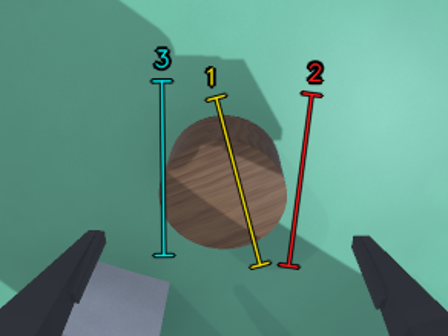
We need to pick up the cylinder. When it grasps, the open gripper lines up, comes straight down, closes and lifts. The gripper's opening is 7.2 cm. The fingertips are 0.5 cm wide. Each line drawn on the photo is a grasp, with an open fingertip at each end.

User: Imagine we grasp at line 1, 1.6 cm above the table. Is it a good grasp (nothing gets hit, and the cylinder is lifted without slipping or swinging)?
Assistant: Yes
